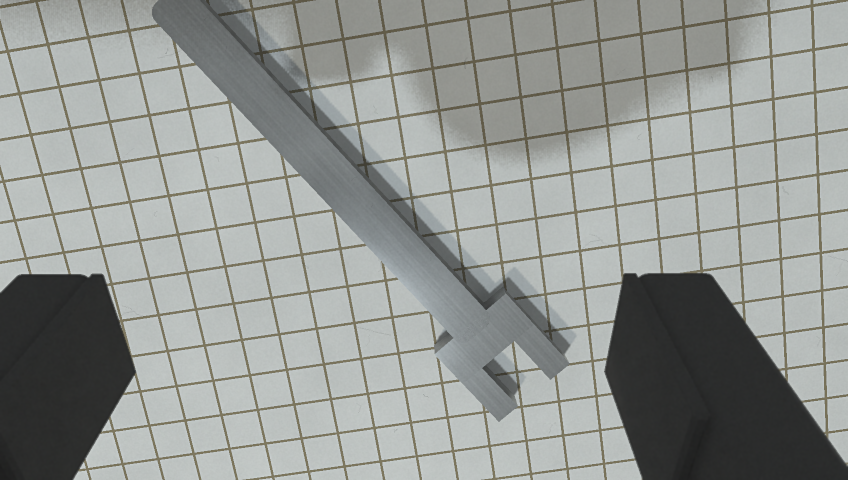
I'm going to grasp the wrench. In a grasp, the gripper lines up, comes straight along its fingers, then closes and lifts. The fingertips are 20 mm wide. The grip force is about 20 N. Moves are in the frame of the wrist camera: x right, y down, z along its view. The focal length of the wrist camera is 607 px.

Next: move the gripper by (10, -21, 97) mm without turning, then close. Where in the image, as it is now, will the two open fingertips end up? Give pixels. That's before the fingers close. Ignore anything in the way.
(302, 215) and (548, 215)

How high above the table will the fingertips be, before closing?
20 mm

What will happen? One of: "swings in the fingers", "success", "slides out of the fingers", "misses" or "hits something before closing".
misses
